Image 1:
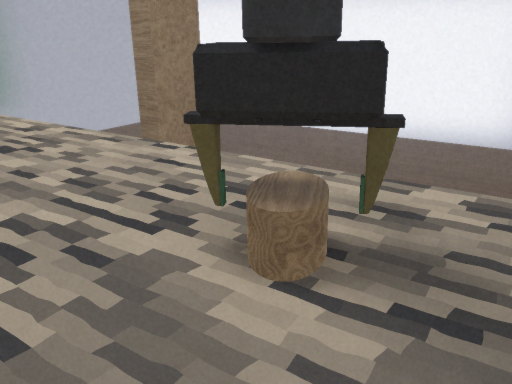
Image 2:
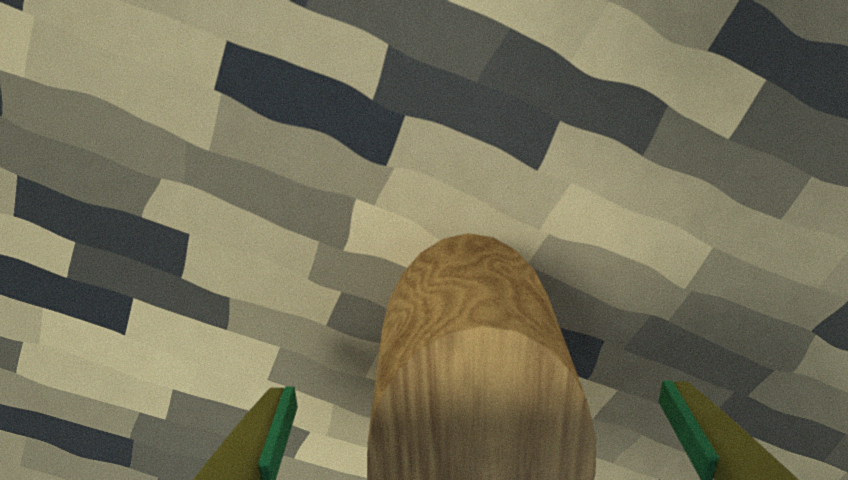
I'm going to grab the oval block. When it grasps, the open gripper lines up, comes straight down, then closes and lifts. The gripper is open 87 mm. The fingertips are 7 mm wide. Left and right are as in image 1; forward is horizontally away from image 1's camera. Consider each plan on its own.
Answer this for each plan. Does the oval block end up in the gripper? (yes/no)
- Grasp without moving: yes
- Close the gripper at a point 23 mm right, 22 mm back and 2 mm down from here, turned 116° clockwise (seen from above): no
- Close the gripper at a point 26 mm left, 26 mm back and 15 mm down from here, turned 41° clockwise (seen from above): no
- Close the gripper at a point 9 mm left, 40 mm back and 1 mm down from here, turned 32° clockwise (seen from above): no
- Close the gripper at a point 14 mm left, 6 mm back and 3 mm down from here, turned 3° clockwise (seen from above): yes
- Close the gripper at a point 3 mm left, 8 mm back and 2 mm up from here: yes
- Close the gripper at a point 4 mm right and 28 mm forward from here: no
